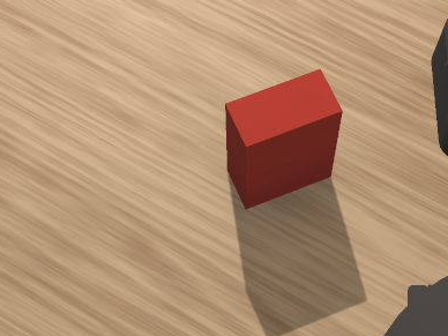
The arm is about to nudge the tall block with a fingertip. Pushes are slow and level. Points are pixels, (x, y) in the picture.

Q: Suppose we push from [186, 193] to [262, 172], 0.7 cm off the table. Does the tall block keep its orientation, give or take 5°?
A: Yes
